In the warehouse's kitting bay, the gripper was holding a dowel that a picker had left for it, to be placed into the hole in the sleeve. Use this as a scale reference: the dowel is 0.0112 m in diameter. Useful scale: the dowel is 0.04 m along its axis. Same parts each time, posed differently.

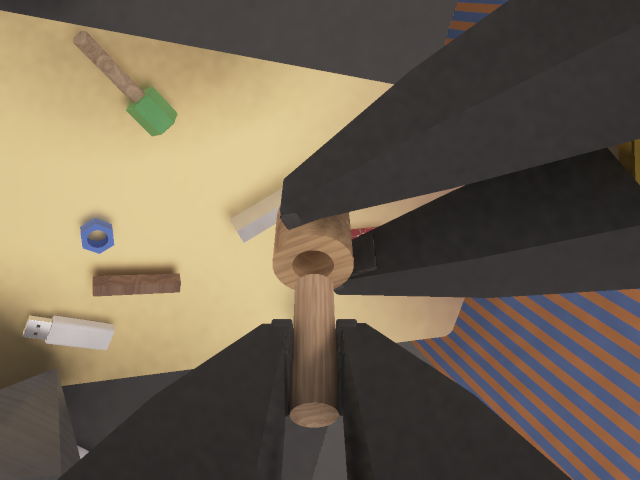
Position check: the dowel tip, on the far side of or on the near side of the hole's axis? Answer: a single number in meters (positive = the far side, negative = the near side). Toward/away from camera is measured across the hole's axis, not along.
0.0015
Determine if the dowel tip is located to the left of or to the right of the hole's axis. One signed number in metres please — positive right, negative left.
0.0004
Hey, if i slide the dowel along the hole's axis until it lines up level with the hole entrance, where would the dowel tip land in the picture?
(314, 269)

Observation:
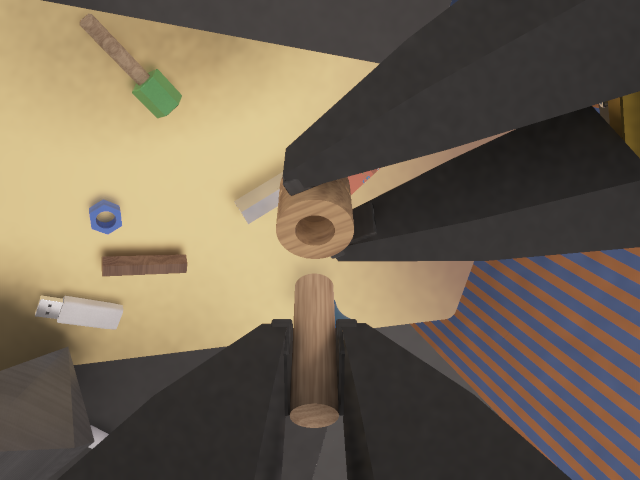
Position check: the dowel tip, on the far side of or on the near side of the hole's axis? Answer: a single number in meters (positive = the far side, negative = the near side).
0.0052
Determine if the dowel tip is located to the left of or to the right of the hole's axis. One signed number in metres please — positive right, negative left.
-0.0002
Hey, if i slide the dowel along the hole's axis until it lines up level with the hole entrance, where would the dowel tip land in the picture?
(314, 243)

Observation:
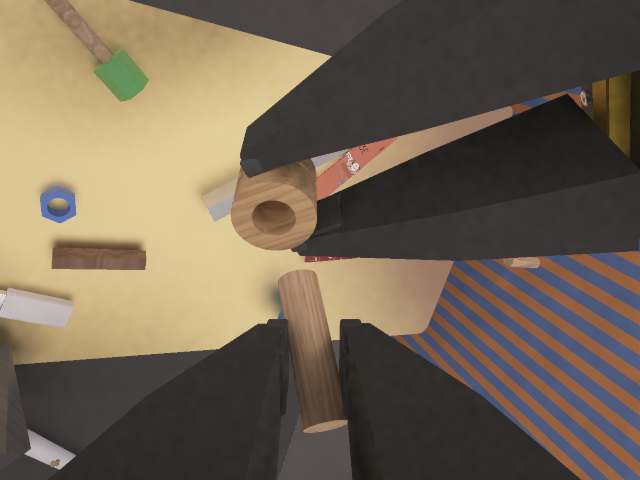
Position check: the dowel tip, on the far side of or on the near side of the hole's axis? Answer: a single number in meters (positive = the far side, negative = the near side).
0.0112
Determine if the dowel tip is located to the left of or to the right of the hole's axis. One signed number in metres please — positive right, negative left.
0.0078
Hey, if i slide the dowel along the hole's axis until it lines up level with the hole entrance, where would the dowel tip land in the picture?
(298, 249)

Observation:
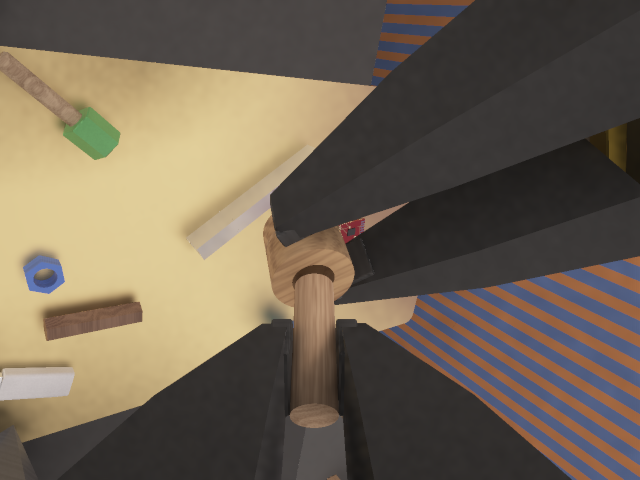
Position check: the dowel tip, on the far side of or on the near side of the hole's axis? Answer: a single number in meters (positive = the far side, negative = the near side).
0.0015
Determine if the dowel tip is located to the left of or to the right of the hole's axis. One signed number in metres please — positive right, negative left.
-0.0003
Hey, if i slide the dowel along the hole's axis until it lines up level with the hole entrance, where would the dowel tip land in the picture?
(313, 283)

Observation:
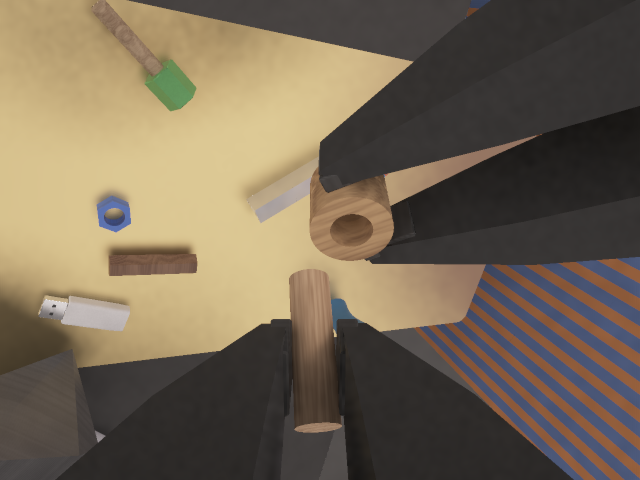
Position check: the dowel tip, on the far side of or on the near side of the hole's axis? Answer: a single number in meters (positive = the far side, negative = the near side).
0.0064
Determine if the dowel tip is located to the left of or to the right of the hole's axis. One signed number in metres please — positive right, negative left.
-0.0127
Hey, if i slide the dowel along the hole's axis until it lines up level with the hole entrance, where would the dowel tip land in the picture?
(309, 248)
